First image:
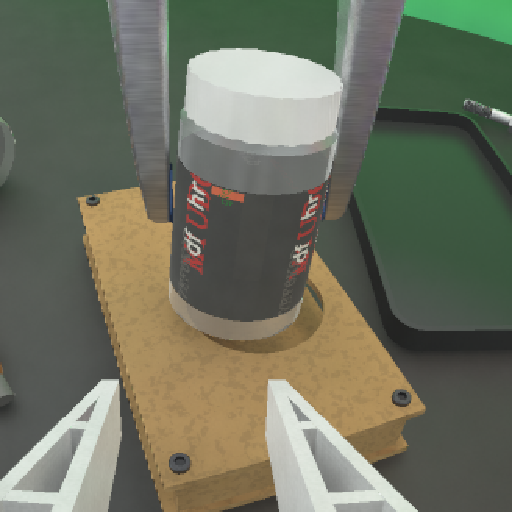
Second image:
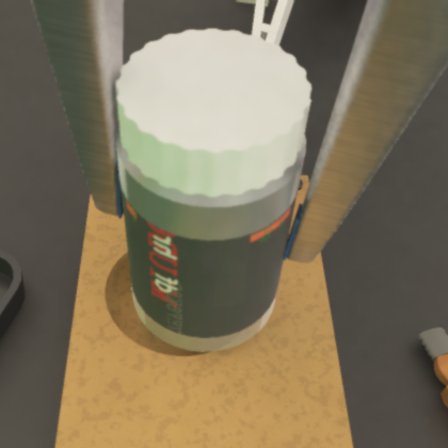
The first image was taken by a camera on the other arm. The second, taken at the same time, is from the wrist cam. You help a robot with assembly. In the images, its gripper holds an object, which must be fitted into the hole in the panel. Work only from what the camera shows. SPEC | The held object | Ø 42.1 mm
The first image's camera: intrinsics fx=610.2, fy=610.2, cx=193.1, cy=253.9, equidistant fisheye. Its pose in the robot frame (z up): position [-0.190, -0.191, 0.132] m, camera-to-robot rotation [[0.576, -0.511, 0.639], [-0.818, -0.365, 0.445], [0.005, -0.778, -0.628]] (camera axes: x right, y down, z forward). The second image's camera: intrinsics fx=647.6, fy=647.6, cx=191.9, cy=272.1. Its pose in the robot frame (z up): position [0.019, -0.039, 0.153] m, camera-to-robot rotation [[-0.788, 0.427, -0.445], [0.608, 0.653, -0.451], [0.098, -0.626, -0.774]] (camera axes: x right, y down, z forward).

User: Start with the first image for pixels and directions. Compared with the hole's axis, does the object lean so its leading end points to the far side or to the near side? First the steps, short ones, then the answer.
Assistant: Leading end at x=234, y=299
50 mm back along its center line: x=254, y=157
If it were straight, that would be at x=242, y=162
The difference has a component of 6.6 px to the far side
At about 1.83 px/mm, that's 6.6 / 1.83 = 3.6 mm
Its top leans asin(3.6 / 50) = 4° that way, so its leading end points to the near side
Final answer: near side

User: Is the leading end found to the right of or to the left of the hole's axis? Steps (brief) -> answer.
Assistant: Leading end at x=234, y=299, hole at x=255, y=301
Gap along the axis ≈ 1.9 mm
Pushed straight in, it lands at x=233, y=304
Its miss has a component of 21.7 px left
Scale that way ≈ 3.12 px/mm
Offset = 21.7 / 3.12 = 7.0 mm
Final answer: left
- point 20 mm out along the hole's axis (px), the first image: x=260, y=253
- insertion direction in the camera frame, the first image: [-0.01, 0.78, 0.63]
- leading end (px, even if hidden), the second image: x=203, y=293
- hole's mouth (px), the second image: x=179, y=292
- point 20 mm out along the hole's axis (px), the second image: x=185, y=249
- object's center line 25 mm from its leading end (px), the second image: x=206, y=239
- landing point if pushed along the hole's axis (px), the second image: x=203, y=297

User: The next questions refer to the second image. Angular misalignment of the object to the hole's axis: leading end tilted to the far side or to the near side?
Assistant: far side

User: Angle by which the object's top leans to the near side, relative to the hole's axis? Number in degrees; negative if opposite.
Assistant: 3
